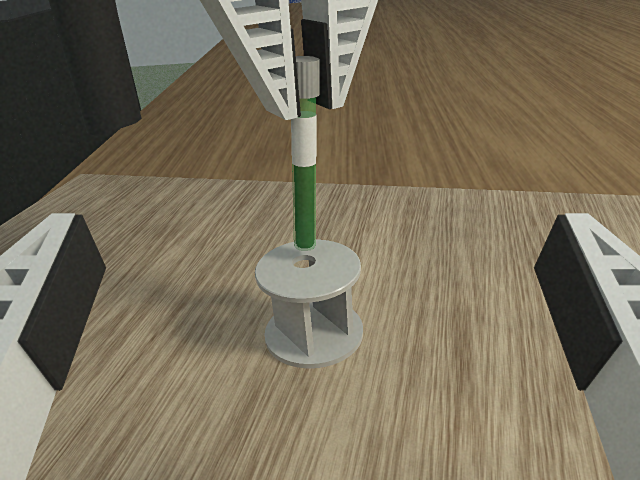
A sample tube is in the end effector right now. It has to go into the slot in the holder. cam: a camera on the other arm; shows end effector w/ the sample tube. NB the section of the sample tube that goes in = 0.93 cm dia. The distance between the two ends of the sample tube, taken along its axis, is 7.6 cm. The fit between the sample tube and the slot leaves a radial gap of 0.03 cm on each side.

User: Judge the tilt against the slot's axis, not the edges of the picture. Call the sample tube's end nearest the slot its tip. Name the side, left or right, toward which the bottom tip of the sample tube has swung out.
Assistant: left

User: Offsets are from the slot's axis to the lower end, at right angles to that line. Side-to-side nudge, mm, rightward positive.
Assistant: -1.1 mm

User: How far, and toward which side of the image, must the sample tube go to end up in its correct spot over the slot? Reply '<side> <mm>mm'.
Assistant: left 1.1mm

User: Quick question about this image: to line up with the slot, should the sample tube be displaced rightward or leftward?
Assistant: It should be displaced leftward.

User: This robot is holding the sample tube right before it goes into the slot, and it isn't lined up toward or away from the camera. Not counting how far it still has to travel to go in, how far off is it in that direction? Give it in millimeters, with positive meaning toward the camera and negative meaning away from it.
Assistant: -4.1 mm

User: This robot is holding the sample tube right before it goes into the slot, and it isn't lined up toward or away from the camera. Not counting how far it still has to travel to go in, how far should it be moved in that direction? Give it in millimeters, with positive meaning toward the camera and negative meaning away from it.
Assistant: +4.1 mm
